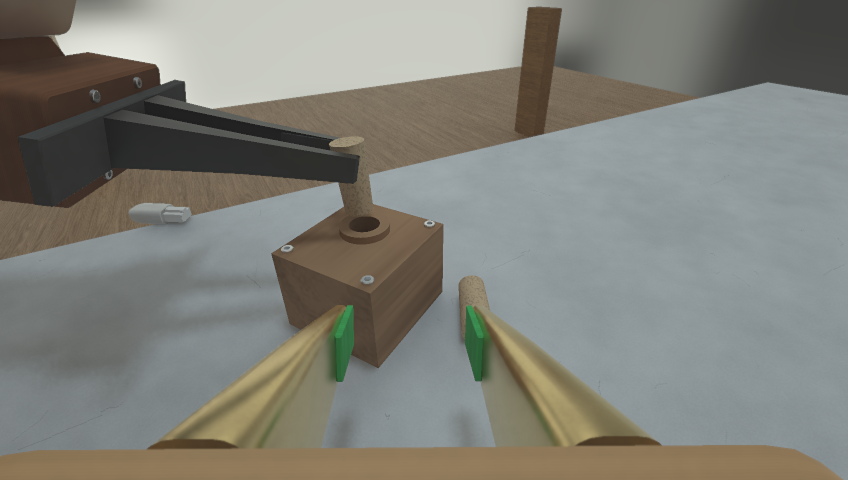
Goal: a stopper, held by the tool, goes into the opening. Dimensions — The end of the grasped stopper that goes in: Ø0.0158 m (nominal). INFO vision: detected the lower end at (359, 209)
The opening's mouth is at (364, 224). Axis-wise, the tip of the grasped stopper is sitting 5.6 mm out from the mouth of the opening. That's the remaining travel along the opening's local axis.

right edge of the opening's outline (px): (379, 222)
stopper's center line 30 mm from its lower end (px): (349, 154)
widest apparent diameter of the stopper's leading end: 28 px
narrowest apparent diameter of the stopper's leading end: 12 px
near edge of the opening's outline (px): (365, 232)
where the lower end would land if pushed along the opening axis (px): (360, 219)
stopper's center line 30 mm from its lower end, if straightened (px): (353, 155)

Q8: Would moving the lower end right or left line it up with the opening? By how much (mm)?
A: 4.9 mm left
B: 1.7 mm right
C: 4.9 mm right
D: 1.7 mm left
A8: B

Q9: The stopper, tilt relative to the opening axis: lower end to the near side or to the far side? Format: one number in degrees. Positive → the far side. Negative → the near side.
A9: -4

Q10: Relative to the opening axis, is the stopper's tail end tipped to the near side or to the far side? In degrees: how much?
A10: far side, 4 degrees

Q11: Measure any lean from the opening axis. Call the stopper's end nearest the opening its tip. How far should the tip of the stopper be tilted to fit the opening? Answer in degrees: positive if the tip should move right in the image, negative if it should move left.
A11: -4°

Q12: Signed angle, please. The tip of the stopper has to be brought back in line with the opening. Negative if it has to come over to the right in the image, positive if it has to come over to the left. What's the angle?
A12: 4°

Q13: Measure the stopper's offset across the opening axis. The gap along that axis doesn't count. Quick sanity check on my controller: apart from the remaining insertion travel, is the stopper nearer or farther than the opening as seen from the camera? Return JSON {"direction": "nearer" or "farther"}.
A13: {"direction": "farther"}
